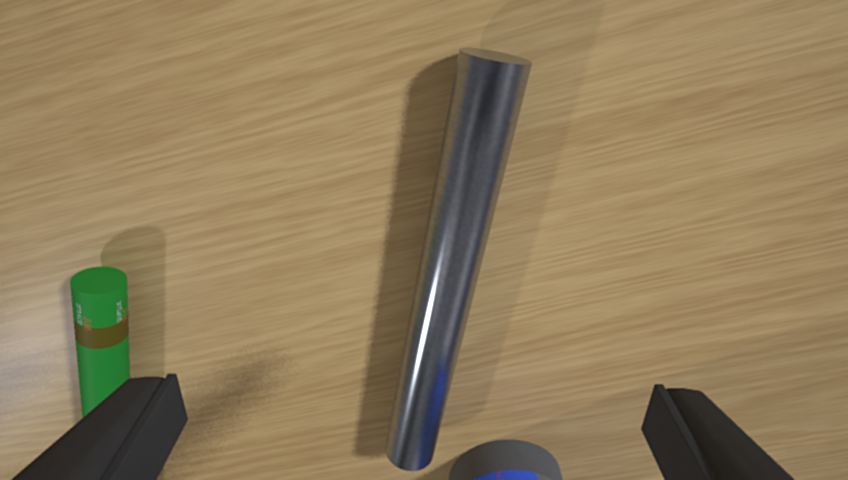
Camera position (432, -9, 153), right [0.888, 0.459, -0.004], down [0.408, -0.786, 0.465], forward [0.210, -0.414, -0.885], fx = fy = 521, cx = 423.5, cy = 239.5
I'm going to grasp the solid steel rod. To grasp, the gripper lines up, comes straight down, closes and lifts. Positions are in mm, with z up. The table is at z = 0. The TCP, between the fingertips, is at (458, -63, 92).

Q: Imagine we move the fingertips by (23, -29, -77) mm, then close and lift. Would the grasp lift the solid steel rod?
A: No.

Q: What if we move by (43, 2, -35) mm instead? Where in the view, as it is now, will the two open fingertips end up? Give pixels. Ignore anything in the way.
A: (430, 345) and (743, 352)

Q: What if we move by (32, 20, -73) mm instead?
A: (424, 196) and (685, 202)

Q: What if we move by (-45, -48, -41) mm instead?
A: (18, 341) and (314, 347)

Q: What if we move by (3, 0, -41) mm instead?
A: (270, 268) and (589, 276)
